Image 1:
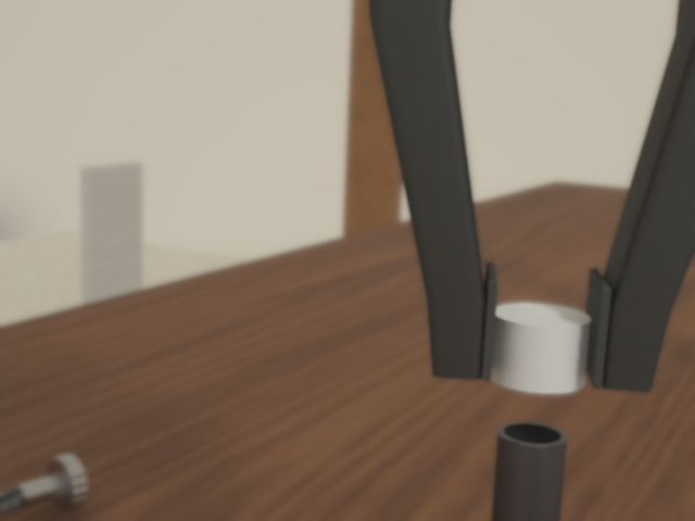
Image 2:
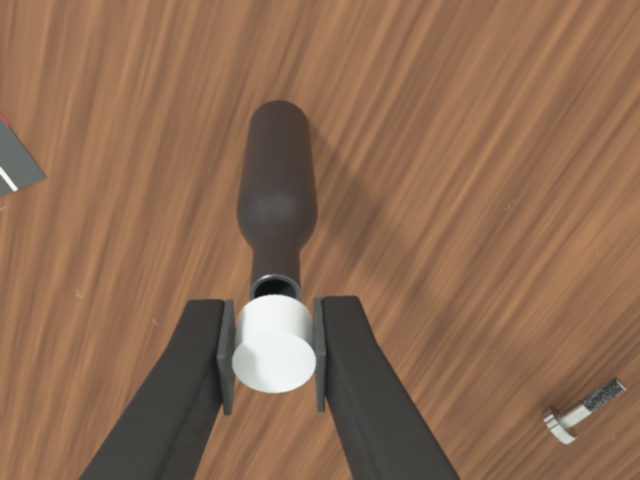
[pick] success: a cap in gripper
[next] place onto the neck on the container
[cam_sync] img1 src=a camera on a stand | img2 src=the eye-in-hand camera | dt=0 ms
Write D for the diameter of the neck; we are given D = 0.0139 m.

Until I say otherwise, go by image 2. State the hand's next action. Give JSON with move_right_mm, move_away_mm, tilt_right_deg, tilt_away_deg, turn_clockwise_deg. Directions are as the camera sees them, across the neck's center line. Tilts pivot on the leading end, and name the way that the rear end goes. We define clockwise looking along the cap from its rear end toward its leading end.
{"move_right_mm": -0.1, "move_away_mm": -0.1, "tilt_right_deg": 0, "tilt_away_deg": 0, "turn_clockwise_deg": 0}
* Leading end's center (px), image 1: [536, 379]
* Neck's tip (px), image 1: [532, 433]
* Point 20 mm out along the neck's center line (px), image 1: [540, 337]
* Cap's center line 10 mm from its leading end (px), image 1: [540, 330]
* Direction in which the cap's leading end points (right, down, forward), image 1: [-0.04, 0.98, 0.20]
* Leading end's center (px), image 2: [275, 324]
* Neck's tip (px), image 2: [275, 296]
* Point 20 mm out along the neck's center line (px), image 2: [273, 349]
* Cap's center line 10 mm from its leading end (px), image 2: [274, 353]
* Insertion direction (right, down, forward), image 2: [-0.05, -0.53, 0.85]
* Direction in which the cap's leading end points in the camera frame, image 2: [-0.05, -0.52, 0.85]
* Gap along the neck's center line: 11.3 mm
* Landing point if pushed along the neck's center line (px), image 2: [275, 296]
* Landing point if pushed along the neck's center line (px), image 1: [531, 433]

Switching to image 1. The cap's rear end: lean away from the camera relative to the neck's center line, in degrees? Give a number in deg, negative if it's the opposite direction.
0
